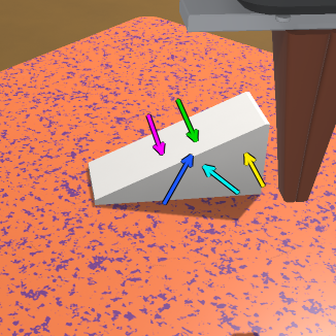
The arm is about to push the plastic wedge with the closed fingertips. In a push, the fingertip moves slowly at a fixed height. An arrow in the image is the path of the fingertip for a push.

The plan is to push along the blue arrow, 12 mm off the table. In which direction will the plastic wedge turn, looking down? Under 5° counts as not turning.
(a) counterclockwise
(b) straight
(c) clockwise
c
